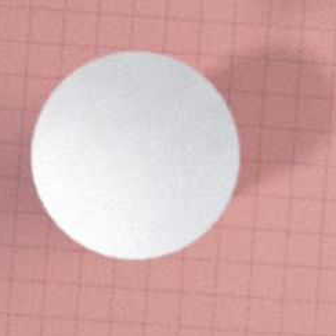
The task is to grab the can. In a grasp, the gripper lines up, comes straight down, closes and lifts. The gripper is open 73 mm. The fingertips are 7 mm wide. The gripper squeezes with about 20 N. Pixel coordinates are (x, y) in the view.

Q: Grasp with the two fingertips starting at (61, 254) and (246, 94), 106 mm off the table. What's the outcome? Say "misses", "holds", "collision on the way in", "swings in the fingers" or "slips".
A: holds
